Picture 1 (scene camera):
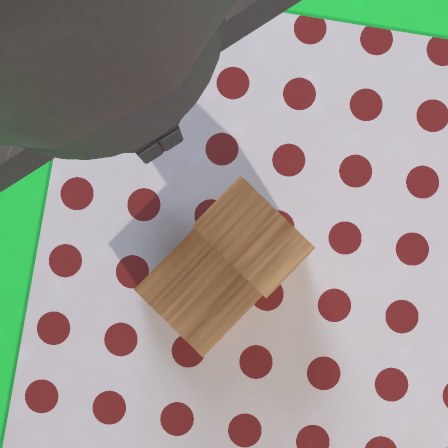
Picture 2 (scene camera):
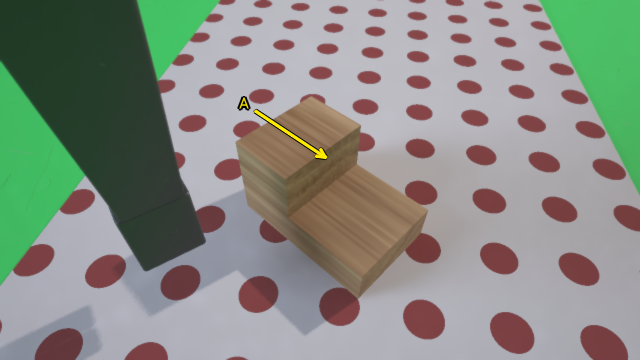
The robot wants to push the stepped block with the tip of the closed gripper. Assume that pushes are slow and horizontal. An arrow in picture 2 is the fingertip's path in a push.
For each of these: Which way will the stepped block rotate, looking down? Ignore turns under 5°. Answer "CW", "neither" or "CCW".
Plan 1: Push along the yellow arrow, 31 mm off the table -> CW
